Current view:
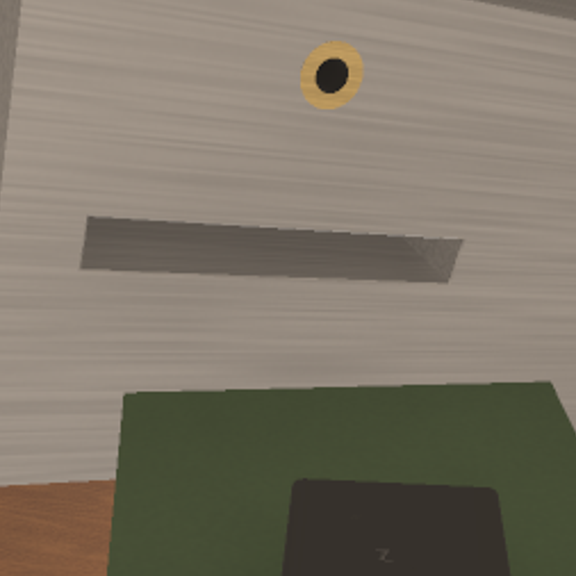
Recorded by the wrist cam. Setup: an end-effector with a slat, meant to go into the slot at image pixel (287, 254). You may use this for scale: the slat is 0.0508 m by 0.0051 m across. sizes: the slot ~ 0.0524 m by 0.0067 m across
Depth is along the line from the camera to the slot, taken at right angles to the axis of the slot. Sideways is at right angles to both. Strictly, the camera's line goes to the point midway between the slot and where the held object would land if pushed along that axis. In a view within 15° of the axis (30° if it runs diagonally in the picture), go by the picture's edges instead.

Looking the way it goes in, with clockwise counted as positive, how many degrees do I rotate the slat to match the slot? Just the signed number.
+13

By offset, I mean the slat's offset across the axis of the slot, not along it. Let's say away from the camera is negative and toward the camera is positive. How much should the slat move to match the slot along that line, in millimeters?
+7 mm

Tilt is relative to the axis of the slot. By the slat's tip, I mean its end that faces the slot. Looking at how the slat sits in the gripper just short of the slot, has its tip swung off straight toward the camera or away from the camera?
Its tip has swung 14° away from the camera.

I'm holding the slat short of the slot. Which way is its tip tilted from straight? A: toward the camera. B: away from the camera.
B

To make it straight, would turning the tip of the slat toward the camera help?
Yes

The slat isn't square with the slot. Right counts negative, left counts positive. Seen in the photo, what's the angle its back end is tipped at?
14°

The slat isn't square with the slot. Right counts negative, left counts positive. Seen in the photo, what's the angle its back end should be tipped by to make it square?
-14°

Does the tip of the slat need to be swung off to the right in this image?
No.

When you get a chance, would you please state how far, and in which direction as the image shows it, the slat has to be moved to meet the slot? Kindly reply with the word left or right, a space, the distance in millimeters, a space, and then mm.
right 6 mm

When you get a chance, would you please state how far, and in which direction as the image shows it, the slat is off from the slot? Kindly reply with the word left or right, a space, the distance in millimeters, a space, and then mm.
left 6 mm
